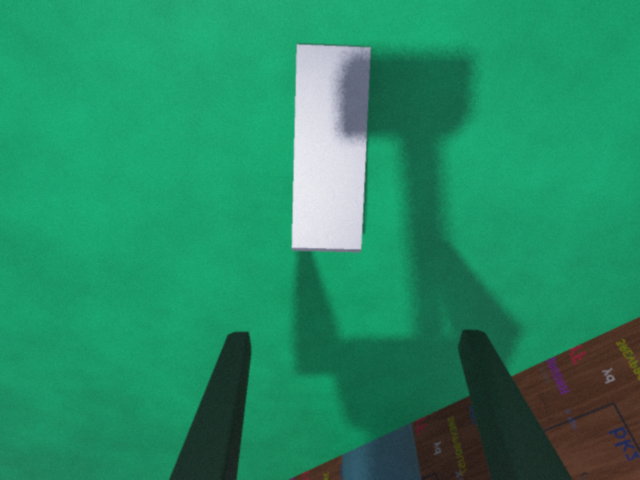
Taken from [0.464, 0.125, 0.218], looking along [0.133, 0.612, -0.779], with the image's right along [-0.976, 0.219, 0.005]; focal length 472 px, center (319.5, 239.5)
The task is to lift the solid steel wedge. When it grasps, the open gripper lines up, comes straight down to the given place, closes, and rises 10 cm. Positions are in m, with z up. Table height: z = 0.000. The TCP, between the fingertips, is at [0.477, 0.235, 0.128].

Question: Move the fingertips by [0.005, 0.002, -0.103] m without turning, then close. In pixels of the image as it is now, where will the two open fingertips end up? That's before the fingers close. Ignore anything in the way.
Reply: [265, 172] and [397, 170]

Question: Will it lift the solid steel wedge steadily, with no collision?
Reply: Yes.
